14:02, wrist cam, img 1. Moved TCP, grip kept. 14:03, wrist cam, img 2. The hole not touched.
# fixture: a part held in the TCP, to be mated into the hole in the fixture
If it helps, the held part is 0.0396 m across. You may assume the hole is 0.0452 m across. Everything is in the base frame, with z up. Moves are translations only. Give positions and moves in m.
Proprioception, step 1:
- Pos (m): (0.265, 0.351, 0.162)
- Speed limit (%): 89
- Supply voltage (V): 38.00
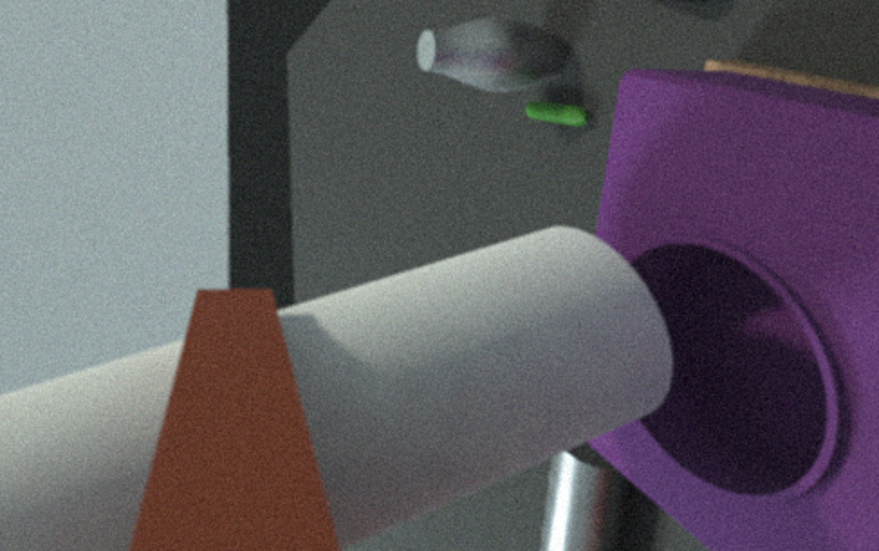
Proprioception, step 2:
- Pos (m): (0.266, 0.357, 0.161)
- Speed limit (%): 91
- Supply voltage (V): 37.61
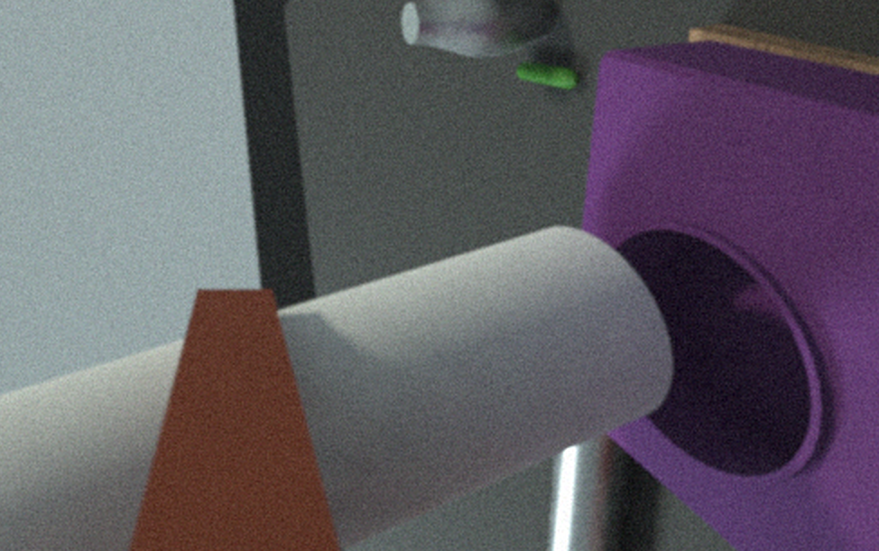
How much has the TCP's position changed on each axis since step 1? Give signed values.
(0.001, 0.006, -0.001)
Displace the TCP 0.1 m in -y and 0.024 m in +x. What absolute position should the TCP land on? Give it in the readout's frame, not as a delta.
(0.290, 0.257, 0.161)
